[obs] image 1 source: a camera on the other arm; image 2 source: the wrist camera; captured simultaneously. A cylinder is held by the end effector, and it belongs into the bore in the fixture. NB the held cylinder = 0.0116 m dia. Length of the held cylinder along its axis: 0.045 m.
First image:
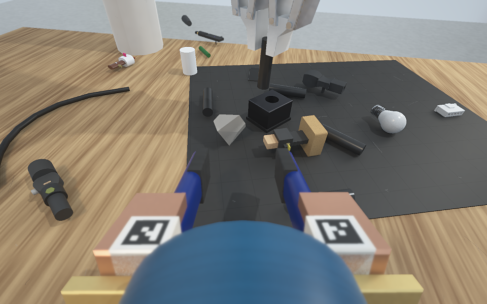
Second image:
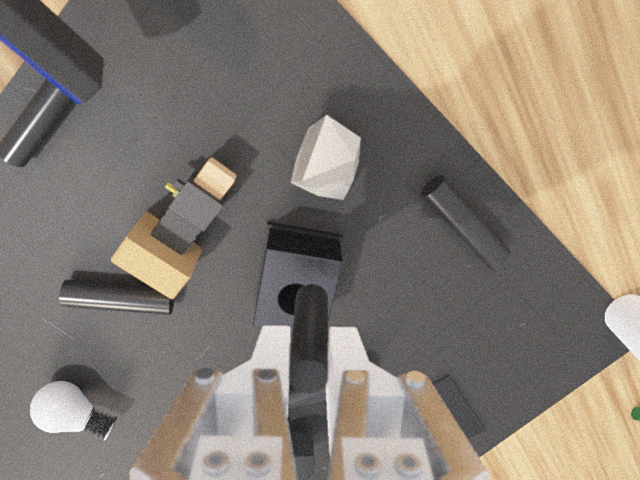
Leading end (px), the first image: (263, 86)
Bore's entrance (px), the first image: (271, 99)
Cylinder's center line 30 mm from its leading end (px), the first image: (266, 56)
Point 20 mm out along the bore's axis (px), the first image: (274, 81)
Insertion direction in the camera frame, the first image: [-0.03, 0.73, 0.68]
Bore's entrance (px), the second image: (295, 299)
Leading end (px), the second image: (311, 298)
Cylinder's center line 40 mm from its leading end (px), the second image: (308, 366)
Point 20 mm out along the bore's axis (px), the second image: (294, 327)
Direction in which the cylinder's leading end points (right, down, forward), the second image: [0.01, -0.40, 0.92]
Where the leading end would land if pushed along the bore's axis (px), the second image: (311, 277)
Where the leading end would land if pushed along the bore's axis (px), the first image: (261, 101)

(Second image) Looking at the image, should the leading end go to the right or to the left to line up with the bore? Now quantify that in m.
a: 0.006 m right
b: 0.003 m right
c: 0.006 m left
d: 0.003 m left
c

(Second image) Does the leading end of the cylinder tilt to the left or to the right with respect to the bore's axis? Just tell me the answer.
Right

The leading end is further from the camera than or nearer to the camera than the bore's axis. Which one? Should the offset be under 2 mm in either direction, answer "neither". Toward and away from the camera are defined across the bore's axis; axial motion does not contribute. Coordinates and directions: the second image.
Nearer

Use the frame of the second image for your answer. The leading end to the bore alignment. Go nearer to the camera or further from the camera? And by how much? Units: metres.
Further, 0.010 m
